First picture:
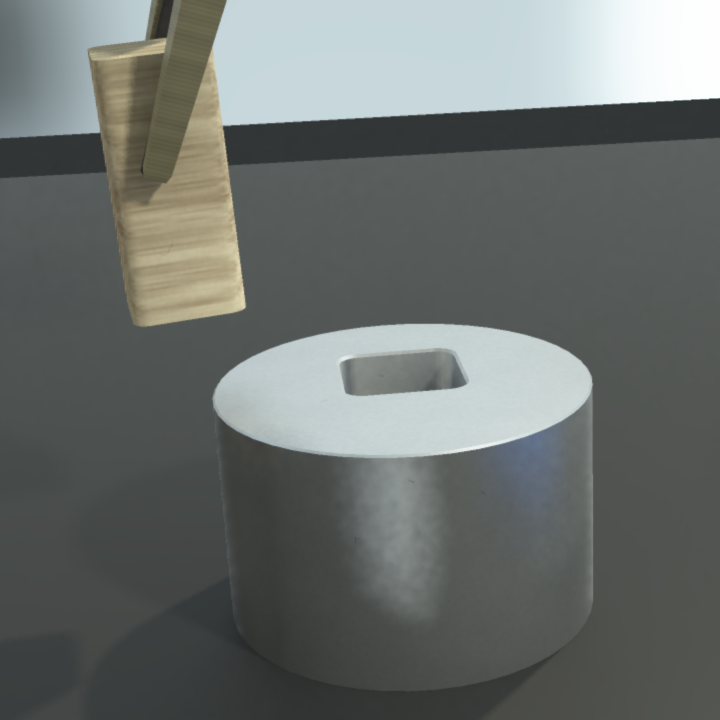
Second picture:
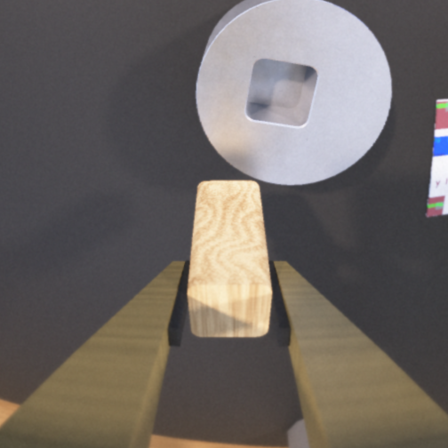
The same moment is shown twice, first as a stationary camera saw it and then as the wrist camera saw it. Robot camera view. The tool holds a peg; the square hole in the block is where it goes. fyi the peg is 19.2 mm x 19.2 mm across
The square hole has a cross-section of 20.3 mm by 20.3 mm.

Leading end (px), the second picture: (228, 206)
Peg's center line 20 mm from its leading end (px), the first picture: (169, 191)
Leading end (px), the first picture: (185, 303)
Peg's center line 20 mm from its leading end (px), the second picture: (228, 247)
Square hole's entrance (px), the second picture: (281, 93)

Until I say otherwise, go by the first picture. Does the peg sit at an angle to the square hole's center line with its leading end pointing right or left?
Right

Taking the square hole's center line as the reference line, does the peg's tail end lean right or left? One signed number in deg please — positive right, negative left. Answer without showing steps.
-2

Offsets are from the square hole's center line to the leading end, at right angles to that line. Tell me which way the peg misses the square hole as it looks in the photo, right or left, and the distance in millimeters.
Left, 36.1 millimeters

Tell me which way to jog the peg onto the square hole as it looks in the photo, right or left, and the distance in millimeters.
Right, 36.1 millimeters
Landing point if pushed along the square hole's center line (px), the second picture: (228, 188)

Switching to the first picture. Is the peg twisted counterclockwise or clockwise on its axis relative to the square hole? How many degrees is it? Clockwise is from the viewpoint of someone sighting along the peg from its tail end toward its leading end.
8° counterclockwise
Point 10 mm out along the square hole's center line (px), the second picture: (285, 103)
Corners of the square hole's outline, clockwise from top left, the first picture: (337, 356), (451, 347), (469, 386), (346, 396)
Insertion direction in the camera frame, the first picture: [0.06, 0.94, 0.33]

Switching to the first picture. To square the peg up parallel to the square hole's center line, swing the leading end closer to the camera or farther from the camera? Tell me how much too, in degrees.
1° closer

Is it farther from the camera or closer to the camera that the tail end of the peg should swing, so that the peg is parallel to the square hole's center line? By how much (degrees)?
1° farther
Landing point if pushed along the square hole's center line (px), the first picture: (191, 366)
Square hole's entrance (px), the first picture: (401, 371)
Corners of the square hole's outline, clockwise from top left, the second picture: (254, 57), (320, 68), (306, 128), (244, 119)

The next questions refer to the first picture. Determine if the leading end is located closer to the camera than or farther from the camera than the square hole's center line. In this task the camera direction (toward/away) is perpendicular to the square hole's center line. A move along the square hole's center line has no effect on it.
Farther

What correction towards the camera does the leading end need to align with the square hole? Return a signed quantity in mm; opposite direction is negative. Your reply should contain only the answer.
10.8

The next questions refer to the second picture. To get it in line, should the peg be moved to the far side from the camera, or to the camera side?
To the camera side, 31.2 mm.

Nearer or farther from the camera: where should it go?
nearer
